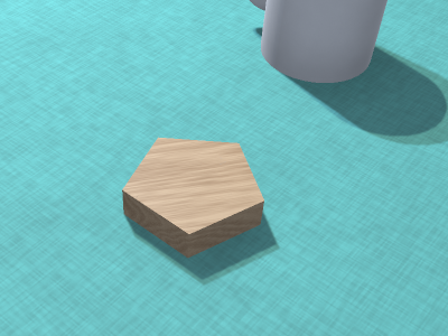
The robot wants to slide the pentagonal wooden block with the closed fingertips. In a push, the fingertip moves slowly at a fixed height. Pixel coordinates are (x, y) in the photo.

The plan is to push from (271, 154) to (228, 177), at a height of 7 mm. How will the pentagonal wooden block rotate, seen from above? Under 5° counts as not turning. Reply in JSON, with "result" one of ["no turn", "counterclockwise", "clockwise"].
{"result": "no turn"}
